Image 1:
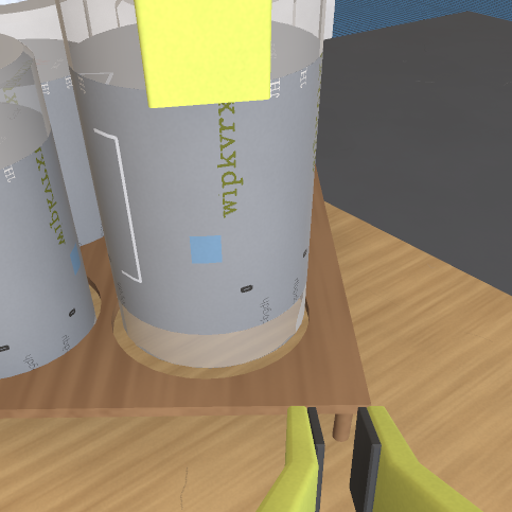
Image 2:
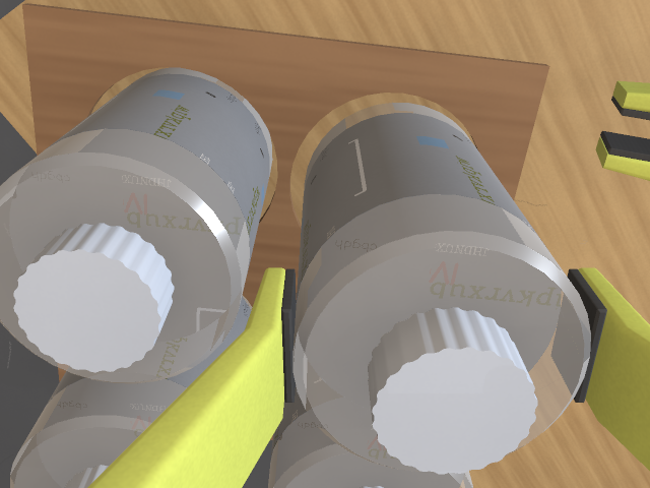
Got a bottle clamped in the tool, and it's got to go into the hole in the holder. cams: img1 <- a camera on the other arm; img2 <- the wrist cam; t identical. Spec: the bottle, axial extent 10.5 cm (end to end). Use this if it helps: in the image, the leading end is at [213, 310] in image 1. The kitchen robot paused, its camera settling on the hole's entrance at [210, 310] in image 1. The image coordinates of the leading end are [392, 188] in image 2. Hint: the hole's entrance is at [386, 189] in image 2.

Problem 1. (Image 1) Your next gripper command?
It's lined up and straight, so guide it straight in.
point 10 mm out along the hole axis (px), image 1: [209, 284]
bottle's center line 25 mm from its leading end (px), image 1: [208, 241]
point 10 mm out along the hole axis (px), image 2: [389, 201]
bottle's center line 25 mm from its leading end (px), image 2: [401, 220]
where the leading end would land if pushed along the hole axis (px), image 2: [392, 187]
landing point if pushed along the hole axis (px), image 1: [213, 314]

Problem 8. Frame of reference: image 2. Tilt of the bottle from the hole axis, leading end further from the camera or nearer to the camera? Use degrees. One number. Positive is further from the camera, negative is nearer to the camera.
-1
